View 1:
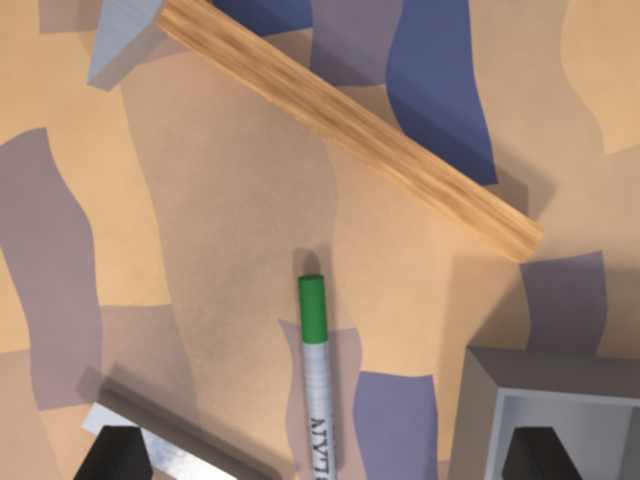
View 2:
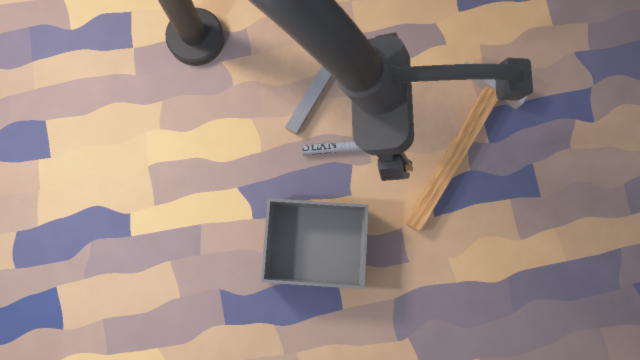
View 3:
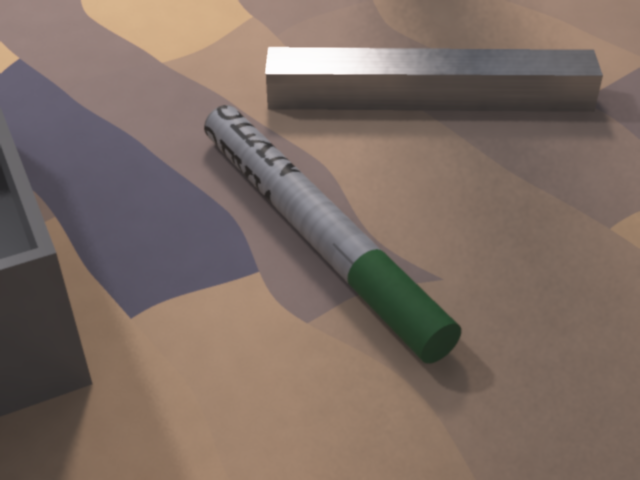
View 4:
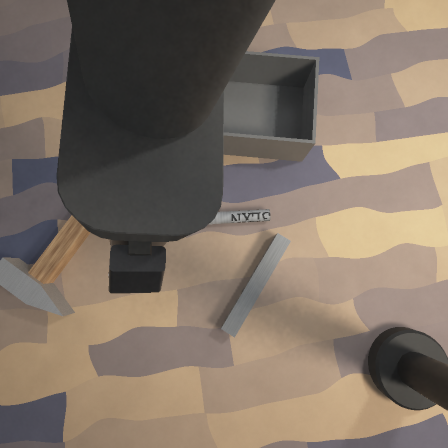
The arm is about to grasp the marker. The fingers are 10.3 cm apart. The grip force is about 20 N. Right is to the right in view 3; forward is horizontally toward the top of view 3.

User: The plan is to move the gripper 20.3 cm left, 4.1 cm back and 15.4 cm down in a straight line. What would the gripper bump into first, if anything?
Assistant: The tray
